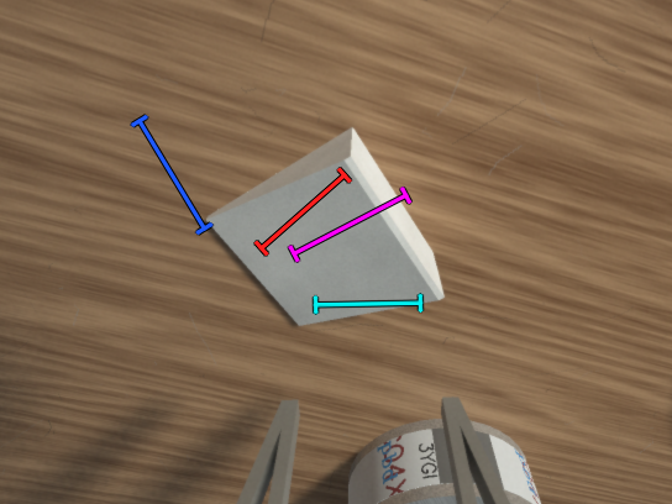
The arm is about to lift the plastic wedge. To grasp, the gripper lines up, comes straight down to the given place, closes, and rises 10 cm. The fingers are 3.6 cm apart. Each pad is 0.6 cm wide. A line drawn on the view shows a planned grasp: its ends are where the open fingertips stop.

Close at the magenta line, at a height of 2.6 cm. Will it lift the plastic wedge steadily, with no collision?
No
